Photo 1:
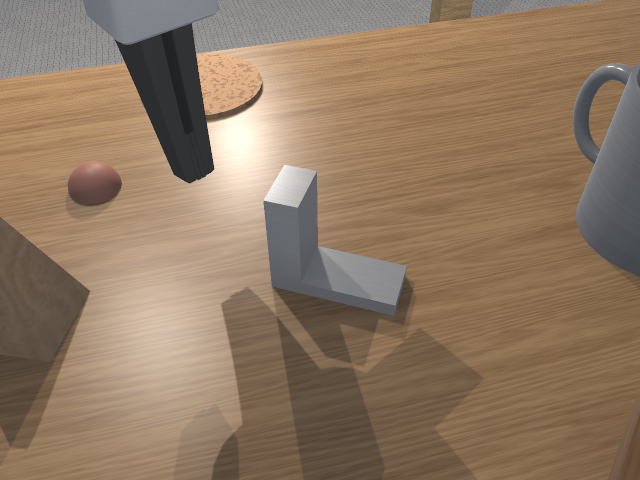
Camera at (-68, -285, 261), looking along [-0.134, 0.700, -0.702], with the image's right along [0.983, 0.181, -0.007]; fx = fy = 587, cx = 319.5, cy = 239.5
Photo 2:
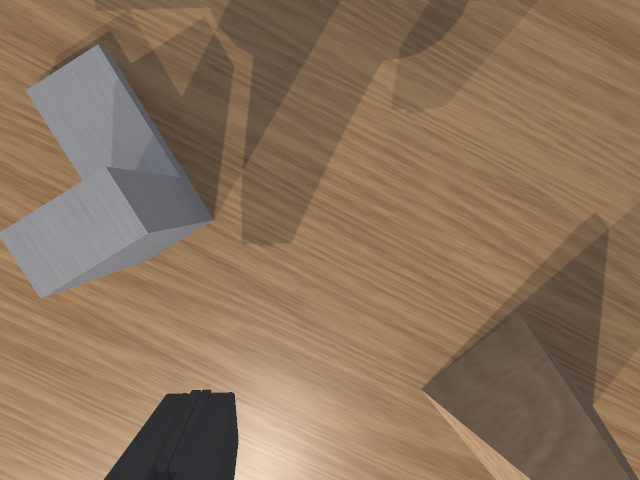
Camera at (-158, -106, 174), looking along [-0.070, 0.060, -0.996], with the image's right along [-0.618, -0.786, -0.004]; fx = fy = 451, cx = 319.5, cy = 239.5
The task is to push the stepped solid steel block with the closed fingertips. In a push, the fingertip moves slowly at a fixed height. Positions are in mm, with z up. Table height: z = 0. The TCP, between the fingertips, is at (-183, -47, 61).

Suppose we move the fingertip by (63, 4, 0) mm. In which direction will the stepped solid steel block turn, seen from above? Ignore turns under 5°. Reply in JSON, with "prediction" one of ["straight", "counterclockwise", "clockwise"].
{"prediction": "clockwise"}

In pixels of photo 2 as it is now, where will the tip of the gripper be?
(35, 235)

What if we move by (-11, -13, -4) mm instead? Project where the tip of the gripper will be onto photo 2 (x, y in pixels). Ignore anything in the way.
(270, 411)

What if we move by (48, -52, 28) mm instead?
(216, 126)

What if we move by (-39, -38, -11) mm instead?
(400, 418)

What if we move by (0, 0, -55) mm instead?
(240, 346)

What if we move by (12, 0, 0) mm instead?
(175, 379)

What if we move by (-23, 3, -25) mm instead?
(261, 436)
